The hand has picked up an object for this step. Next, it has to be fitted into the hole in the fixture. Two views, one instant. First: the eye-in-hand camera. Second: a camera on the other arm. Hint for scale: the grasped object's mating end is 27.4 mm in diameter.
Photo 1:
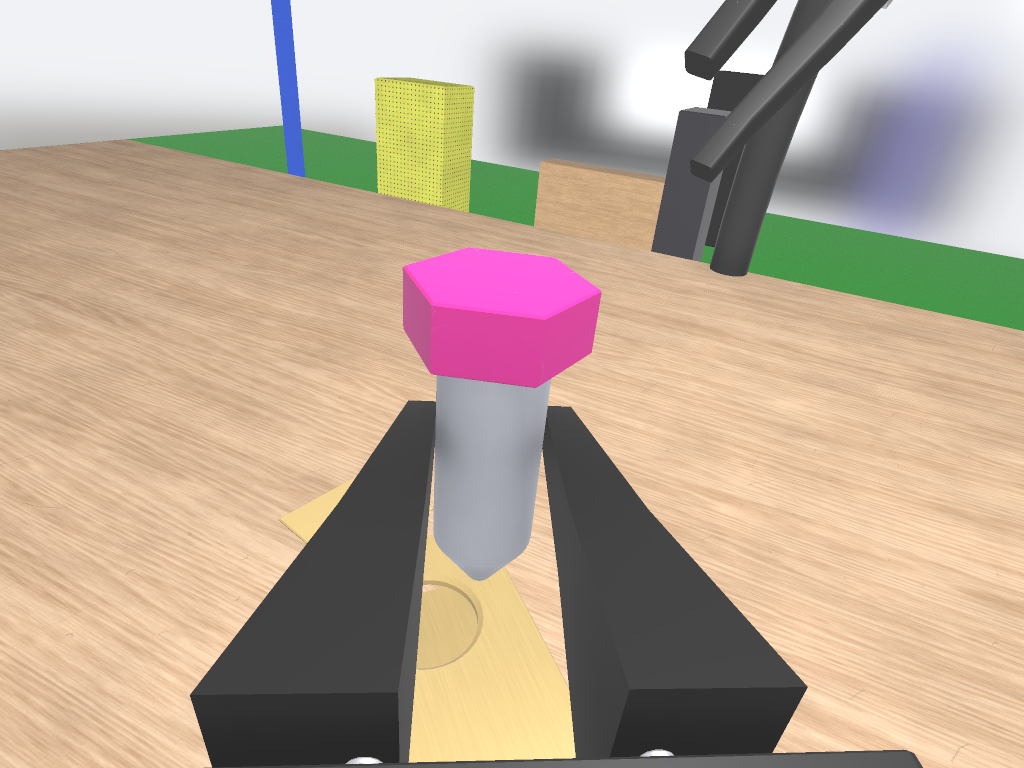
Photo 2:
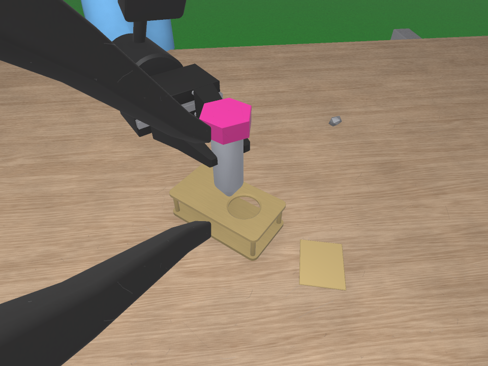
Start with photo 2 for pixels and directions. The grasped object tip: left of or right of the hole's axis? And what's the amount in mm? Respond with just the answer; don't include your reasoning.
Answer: 14.5 mm left
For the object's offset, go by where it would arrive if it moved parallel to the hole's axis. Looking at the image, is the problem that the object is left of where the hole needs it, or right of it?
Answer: It's left of it.
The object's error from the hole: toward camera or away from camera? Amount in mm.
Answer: Toward camera, 6.0 mm.
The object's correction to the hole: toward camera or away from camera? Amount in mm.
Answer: Away from camera, 6.0 mm.
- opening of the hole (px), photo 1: (426, 617)
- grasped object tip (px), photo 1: (479, 571)
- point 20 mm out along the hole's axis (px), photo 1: (427, 572)
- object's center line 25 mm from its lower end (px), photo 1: (484, 506)
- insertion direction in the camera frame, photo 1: [-0.09, 0.87, 0.49]
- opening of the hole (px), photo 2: (244, 205)
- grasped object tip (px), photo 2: (229, 193)
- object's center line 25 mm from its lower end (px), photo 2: (228, 174)
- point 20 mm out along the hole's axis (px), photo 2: (244, 192)
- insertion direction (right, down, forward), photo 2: [0.00, 0.73, 0.69]
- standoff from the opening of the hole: 24.1 mm
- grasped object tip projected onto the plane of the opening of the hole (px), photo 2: (229, 210)
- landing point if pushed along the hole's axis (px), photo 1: (475, 625)
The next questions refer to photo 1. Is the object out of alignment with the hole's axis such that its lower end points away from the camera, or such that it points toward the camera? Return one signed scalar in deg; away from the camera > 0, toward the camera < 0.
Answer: 0
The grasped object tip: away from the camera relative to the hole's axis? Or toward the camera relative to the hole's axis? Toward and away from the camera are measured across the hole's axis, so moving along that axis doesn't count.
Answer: toward
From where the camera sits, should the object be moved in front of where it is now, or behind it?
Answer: behind
